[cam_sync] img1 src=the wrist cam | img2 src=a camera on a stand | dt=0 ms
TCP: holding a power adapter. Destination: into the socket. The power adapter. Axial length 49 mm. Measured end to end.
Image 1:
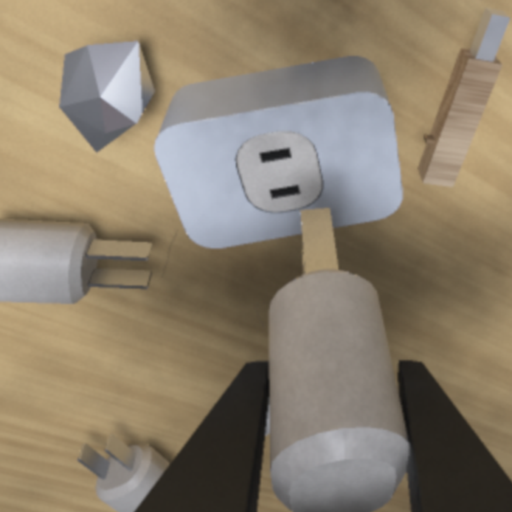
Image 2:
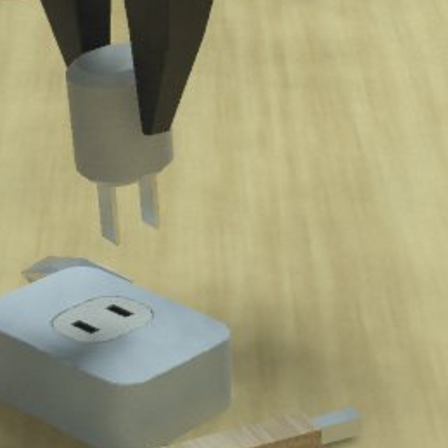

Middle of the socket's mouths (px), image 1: x=280, y=174
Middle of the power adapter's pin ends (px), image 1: x=315, y=230
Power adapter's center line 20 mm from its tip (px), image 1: x=323, y=311
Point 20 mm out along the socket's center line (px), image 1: x=279, y=226
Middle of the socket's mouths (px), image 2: x=102, y=318
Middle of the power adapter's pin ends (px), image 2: x=131, y=233
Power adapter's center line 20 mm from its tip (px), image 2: x=125, y=164
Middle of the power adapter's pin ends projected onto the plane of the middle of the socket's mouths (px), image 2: x=134, y=324
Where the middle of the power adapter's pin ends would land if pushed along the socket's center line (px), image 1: x=310, y=158

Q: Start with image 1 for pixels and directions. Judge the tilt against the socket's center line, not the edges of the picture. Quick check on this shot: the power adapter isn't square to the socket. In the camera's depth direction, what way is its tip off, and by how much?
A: Toward the camera, 4°

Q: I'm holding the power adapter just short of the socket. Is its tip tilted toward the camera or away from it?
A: Toward the camera.

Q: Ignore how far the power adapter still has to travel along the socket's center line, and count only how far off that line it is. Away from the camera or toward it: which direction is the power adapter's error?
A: Toward the camera.

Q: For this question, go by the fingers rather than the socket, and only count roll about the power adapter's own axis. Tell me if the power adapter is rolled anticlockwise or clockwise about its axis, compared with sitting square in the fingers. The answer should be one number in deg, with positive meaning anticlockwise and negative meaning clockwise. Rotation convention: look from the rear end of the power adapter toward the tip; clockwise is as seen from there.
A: -1

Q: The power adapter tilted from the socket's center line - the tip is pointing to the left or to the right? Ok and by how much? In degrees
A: Left, 2°

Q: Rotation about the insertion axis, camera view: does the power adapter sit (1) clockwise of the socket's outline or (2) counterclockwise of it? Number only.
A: 1

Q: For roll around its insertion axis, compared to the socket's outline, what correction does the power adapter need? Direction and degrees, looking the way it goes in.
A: Counterclockwise 9°

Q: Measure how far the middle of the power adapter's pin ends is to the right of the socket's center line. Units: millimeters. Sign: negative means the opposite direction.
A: +8.1

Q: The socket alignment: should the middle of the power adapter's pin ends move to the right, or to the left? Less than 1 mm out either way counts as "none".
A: Left

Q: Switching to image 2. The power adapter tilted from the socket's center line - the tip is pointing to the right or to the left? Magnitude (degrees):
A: Right, 3°
